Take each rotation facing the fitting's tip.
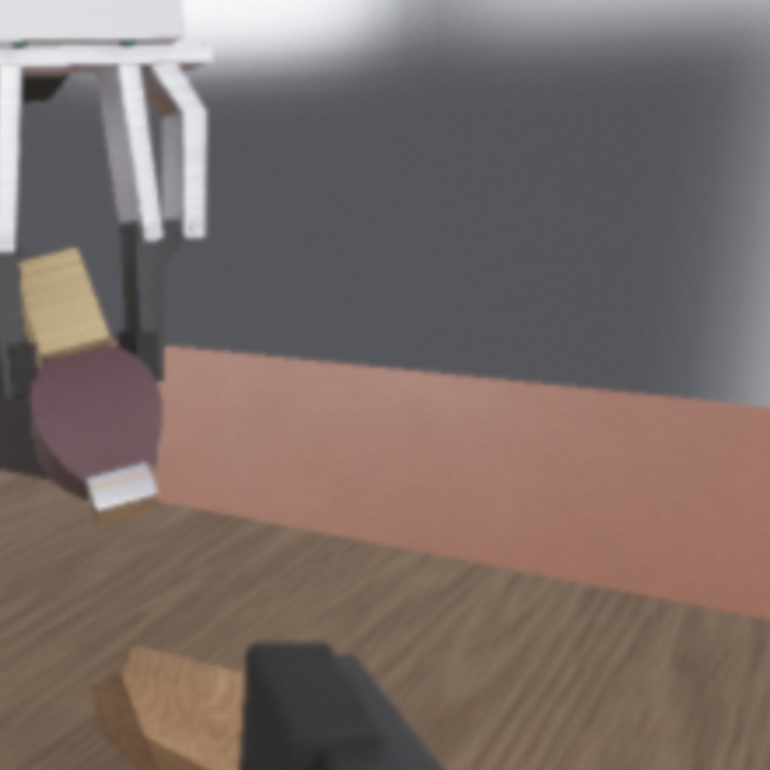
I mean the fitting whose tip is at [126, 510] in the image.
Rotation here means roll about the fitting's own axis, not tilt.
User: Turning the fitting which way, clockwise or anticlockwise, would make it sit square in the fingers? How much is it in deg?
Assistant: clockwise, 16.6°
